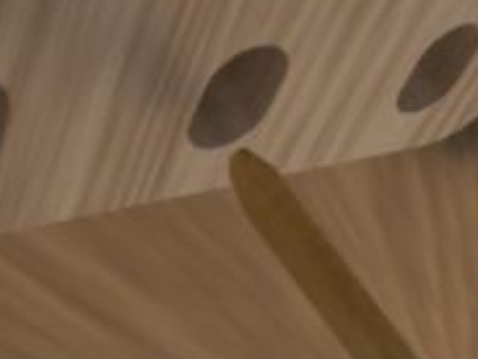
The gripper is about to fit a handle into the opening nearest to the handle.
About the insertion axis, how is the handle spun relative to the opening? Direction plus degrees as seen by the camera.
CCW 21°
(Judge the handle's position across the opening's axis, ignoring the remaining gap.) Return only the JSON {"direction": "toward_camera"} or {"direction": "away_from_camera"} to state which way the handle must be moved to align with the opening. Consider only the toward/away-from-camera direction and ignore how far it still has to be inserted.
{"direction": "away_from_camera"}
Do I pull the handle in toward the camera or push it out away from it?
Push it out away from the camera, 1.9 mm.
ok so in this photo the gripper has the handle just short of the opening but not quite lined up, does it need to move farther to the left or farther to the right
farther to the right
